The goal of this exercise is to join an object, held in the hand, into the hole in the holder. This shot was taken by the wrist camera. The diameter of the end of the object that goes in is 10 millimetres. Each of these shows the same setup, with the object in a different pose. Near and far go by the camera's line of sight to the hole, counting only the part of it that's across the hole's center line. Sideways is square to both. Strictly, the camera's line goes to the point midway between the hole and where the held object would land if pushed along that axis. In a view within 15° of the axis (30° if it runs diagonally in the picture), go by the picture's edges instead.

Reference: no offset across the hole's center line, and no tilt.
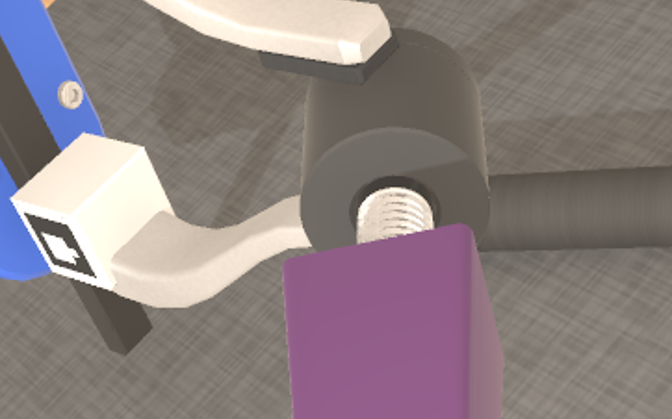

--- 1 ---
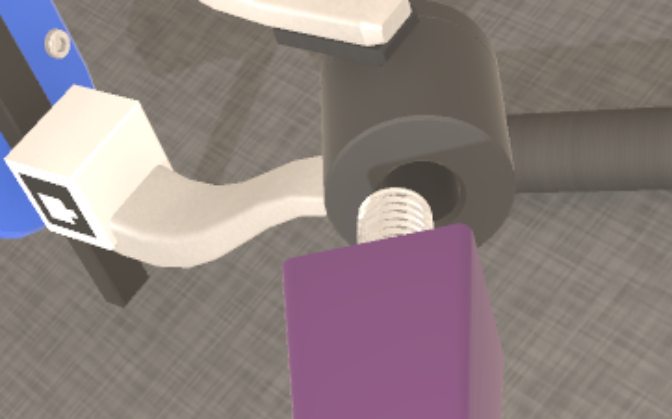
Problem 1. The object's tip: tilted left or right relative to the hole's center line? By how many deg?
Right, 2.1°

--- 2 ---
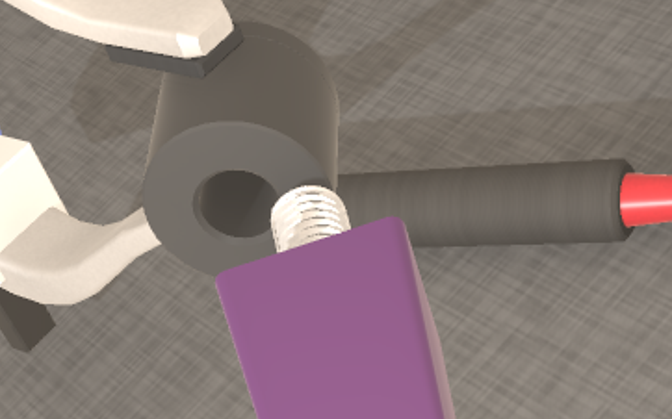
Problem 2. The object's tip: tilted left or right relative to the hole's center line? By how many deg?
Left, 10.9°

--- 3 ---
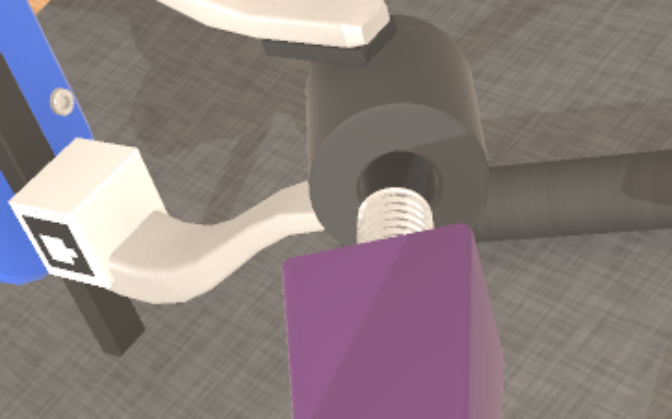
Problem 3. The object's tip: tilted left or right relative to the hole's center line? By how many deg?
Right, 3.0°

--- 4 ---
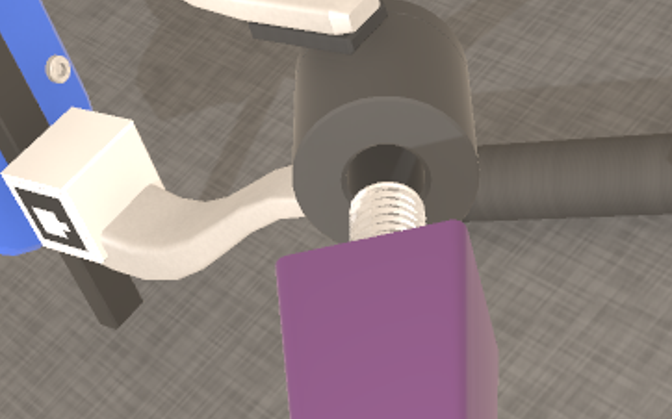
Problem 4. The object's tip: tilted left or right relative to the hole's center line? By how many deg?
0.0°

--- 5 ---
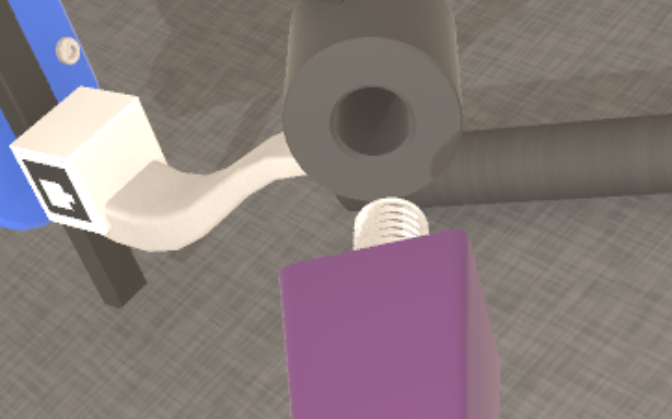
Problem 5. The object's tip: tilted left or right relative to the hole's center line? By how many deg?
Left, 0.5°

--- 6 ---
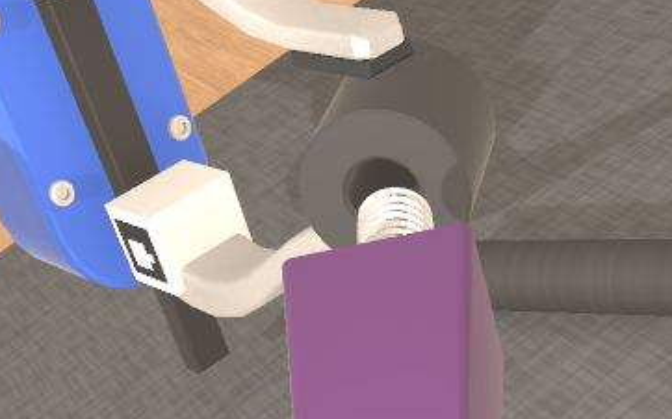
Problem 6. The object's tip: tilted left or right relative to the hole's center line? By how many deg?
Left, 13.7°

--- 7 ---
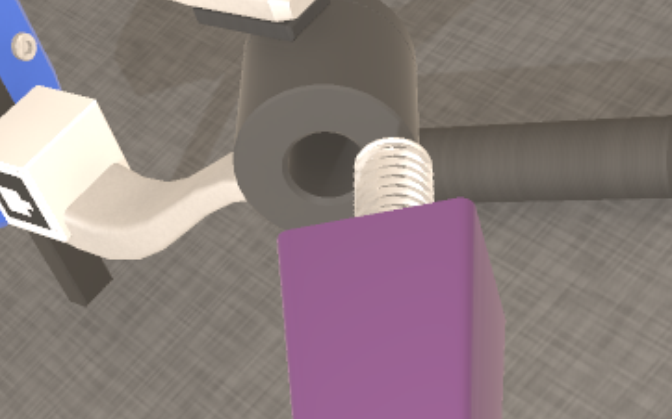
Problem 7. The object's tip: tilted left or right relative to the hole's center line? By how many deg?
Left, 0.5°
